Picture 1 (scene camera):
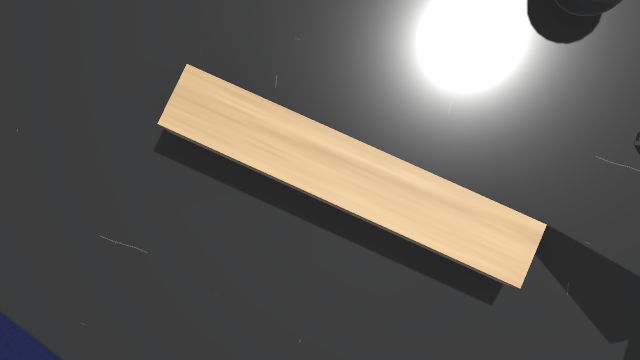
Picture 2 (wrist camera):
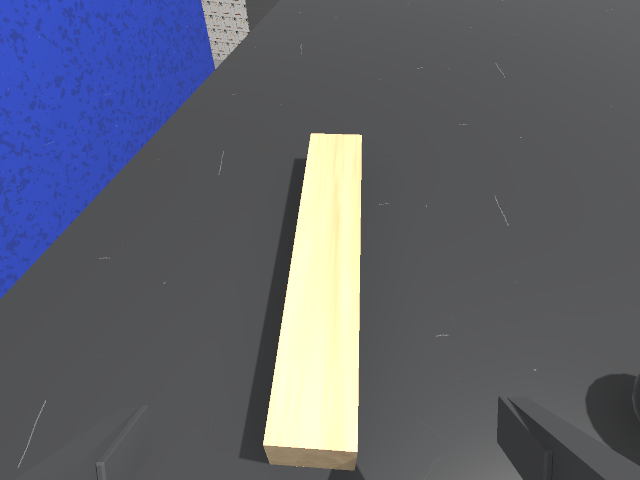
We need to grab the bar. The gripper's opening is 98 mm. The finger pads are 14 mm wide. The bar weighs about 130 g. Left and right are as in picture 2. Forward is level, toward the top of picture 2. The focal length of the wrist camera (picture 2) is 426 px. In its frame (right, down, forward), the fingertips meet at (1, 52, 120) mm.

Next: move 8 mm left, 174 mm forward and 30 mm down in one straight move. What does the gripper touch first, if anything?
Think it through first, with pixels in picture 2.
Path of the gripper's tip: (323, 422) to (309, 147)
Height above the table: 81 mm to 51 mm
Nothing is in the way.
Answer: Nothing
